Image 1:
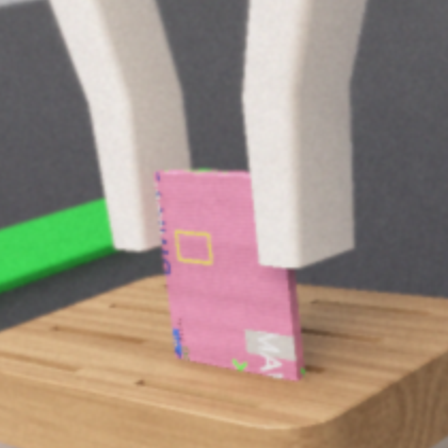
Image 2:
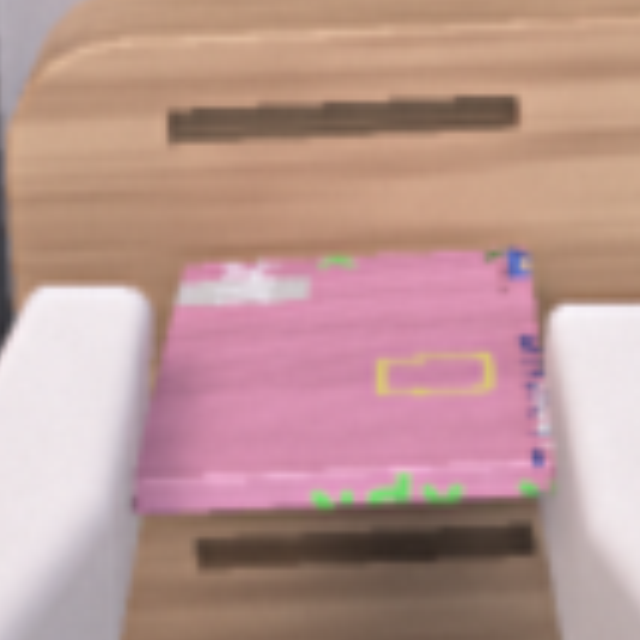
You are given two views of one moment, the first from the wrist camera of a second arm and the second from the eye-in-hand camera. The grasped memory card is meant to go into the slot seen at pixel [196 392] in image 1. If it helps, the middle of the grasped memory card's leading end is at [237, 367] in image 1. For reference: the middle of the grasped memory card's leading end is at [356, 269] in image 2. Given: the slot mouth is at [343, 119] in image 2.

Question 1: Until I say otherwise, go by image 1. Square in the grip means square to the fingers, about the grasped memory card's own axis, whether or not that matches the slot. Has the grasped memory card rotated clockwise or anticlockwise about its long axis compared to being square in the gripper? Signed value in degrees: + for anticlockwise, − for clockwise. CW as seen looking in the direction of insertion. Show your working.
Across its leading end, its midline runs from [180, 356] to [301, 379]
Square in the fingers, that would run from [185, 354] to [296, 382]
So it's rolled about 6° anticlockwise
So: +6

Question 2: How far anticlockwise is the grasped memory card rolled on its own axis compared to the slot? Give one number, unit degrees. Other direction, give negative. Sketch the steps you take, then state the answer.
Across its leading end, its midline runs from [180, 356] to [301, 379]
Matched to the slot, that would run from [180, 356] to [300, 380]
So it's rolled about 1° anticlockwise
So: +1

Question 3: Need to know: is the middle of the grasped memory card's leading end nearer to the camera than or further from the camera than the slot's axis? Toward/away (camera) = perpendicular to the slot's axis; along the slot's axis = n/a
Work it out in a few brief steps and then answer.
Image 1: leading end at [237, 367], slot at [196, 392]
Image 2: leading end at [356, 269], slot at [343, 119]
Let g be the gap along the axis, d the offset away from image 1's camera, and s the offset to the right in image 1
s ≈ 6.9 mm
In image 1 it looks 3.3 mm out along the axis: 0.94 g + 0.34 d - 0.01 s = 3.3
In image 2 it looks 1.0 mm across the axis (right is positive): 0.7 d - 0.72 s = 1.0
Solving: g = 0.5 mm, d = 8.5 mm
So: further

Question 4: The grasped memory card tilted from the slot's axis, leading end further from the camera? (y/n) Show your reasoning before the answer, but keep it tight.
Leading end at [237, 367]
30 mm back along its center line: [217, 185]
If it were straight, that would be at [217, 183]
The difference has a component of 1.3 px nearer to the camera
At about 1.04 px/mm, that's 1.3 / 1.04 = 1.2 mm
Its back end leans asin(1.2 / 30) = 2° that way, so its leading end points further from the camera
So: yes
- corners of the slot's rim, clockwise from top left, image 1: [132, 384], [143, 379], [265, 402], [255, 408]
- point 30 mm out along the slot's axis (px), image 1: [173, 201]
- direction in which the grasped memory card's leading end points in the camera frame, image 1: [0.13, 0.97, 0.21]
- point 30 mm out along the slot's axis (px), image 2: [342, 305]
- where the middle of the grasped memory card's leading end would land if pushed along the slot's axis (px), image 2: [356, 266]
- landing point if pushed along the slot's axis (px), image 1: [238, 370]
